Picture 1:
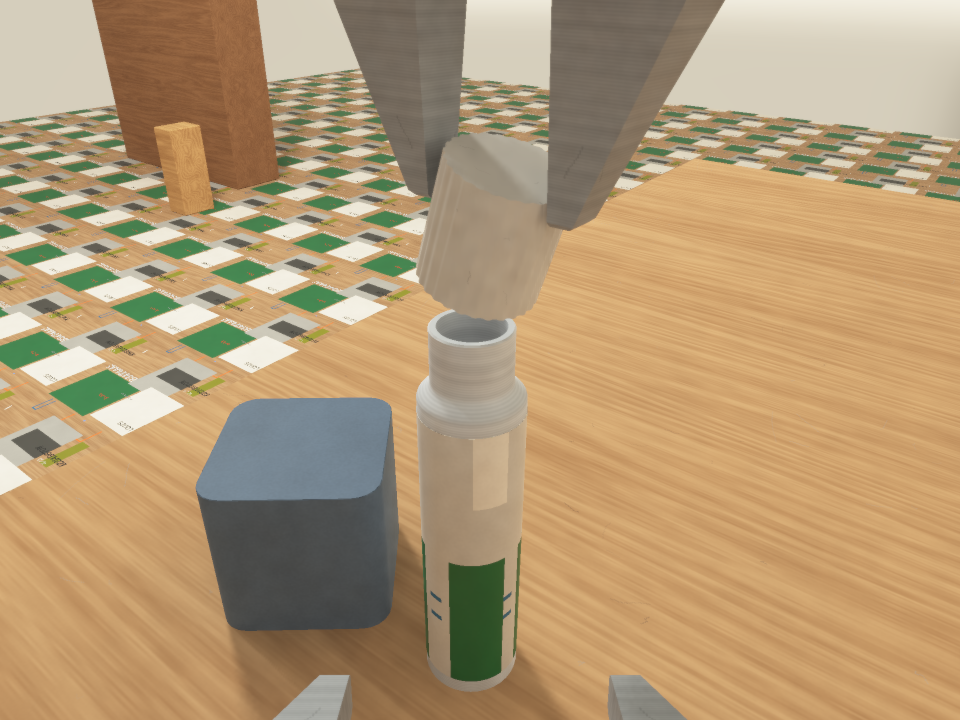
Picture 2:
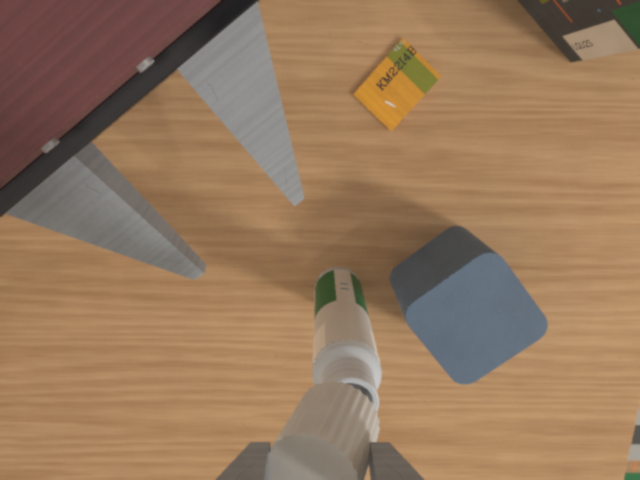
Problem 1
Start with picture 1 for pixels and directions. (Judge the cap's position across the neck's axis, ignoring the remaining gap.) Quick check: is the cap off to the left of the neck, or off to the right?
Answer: It's off to the right.

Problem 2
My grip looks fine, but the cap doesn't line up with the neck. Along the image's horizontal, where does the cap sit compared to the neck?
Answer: To the right of it.

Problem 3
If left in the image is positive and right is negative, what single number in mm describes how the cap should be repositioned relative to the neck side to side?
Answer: +1.0 mm

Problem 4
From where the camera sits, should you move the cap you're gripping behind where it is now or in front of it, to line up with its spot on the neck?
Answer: Behind

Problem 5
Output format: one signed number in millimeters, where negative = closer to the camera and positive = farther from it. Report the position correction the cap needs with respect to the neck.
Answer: 5.3

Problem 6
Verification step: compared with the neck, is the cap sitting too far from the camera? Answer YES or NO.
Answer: NO

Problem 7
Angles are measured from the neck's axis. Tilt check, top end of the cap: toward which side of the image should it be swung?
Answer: Left

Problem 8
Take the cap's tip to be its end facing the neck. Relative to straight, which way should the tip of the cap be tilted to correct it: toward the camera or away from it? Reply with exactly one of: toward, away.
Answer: toward

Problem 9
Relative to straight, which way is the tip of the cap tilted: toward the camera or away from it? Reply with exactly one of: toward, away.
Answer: away

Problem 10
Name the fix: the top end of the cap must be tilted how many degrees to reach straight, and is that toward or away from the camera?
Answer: 12 degrees away from the camera
